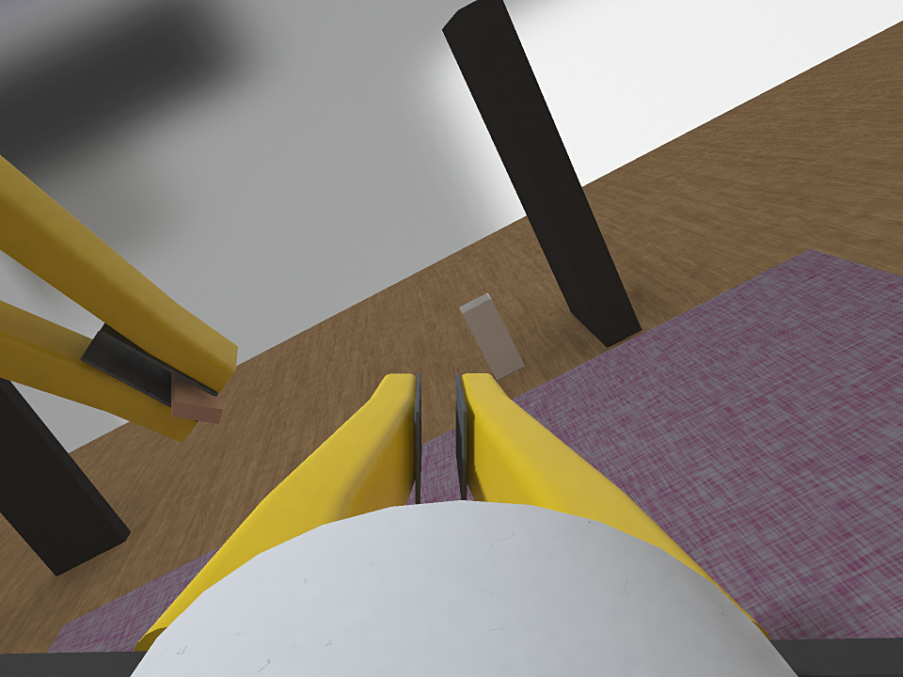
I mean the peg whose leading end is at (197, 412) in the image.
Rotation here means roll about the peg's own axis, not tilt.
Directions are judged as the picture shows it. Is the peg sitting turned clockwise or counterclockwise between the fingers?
counterclockwise
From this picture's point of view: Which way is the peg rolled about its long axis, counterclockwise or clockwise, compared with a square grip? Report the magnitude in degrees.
counterclockwise, 18 deg
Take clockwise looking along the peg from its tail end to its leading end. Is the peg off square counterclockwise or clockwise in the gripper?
clockwise
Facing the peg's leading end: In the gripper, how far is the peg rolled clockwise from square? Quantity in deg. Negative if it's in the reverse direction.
-18
